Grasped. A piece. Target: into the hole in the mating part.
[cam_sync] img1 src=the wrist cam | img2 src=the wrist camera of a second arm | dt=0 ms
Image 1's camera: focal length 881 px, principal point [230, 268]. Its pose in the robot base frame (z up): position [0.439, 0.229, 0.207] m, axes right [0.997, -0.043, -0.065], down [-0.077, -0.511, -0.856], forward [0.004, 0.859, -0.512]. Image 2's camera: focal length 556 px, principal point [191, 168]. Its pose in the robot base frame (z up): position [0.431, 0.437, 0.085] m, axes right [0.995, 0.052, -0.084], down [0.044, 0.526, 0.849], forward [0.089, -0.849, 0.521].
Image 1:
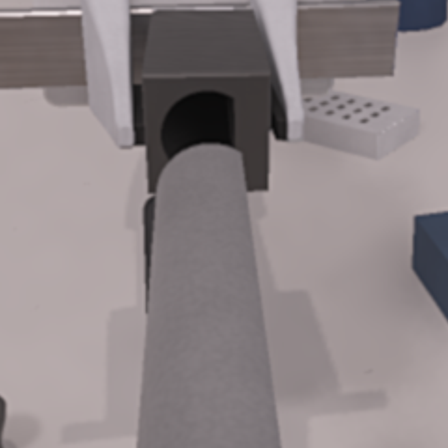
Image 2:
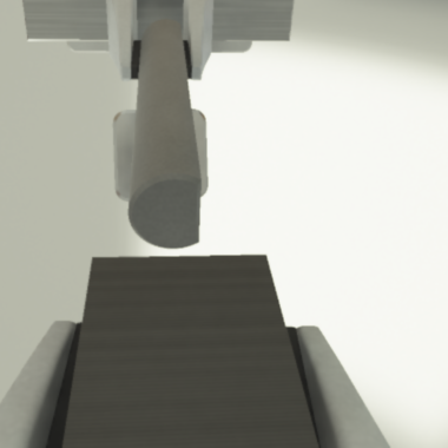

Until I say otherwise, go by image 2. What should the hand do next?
It's lined up and straight, so push it straight in.
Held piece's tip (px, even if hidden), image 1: [210, 192]
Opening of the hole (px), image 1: [207, 136]
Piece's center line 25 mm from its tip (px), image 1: [214, 269]
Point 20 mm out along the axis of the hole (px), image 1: [209, 179]
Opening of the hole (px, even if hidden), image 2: [179, 317]
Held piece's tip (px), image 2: [174, 215]
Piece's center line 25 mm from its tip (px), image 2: [171, 150]
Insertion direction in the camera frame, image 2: [0.05, 0.50, -0.86]
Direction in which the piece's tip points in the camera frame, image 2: [0.05, 0.50, -0.86]
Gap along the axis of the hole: 25.4 mm
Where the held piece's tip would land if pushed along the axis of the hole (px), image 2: [179, 317]
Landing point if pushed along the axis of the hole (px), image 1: [207, 136]
